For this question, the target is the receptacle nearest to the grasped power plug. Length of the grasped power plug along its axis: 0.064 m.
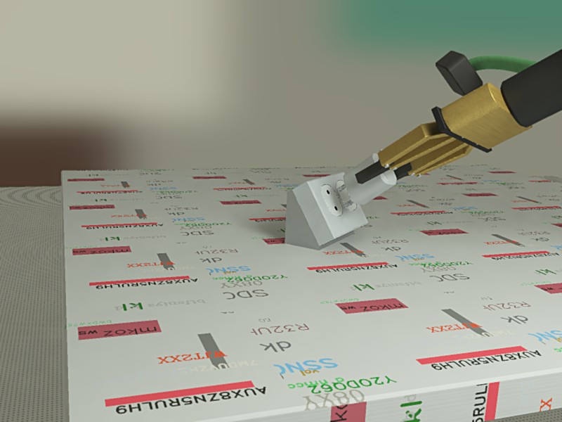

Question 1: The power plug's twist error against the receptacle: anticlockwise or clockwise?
The twist error is clockwise.
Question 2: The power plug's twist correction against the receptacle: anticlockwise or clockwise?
The twist correction is anticlockwise.
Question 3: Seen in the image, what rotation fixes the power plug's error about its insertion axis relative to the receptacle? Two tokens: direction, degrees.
anticlockwise 16
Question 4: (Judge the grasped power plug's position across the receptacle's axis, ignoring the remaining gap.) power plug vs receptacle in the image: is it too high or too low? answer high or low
low
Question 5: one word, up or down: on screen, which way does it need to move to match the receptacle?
up
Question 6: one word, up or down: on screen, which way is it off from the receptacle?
down
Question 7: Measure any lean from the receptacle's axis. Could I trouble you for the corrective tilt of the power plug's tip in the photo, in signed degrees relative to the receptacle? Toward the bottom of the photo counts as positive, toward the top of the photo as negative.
-6°
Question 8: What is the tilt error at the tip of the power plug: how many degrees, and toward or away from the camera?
6° away from the camera
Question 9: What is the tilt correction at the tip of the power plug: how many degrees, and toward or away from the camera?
6° toward the camera
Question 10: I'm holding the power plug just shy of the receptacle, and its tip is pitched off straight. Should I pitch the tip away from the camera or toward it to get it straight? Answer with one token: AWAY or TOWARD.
TOWARD
